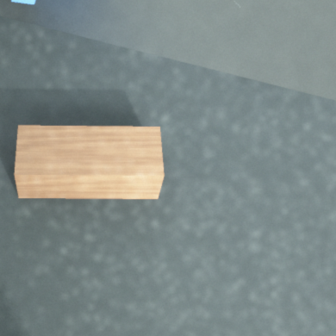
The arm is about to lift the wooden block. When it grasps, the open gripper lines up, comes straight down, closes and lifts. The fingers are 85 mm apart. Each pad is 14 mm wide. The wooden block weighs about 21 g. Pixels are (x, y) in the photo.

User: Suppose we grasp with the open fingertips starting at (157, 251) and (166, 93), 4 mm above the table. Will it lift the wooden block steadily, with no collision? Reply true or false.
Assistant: true
